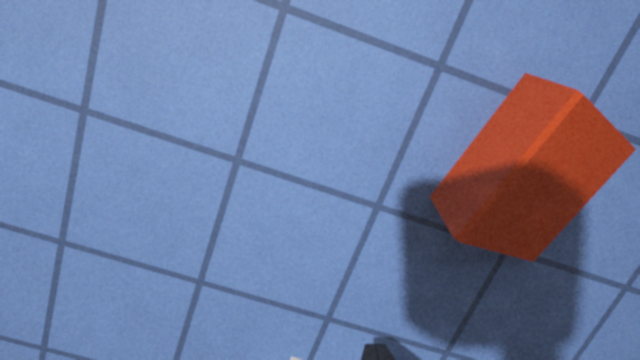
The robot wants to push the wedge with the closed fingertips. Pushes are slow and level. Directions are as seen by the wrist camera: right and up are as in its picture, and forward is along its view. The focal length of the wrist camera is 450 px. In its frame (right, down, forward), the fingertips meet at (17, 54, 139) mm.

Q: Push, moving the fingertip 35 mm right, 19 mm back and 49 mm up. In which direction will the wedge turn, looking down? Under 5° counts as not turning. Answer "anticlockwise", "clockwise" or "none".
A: none

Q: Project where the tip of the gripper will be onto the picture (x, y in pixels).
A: (511, 201)
